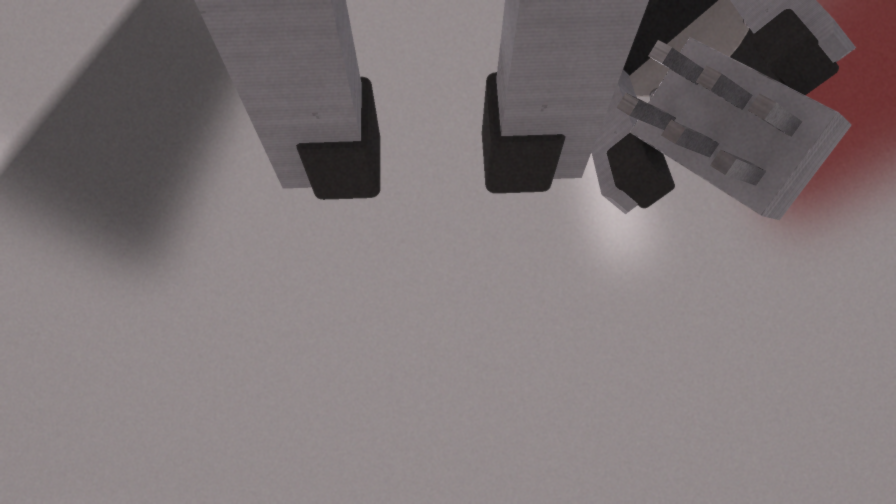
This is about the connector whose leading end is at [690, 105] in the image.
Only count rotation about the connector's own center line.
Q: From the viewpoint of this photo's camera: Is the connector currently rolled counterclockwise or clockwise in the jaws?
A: counterclockwise

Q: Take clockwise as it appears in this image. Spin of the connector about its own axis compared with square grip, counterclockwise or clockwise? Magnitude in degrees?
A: counterclockwise, 22°

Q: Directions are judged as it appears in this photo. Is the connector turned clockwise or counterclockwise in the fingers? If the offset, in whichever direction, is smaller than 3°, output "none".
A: counterclockwise
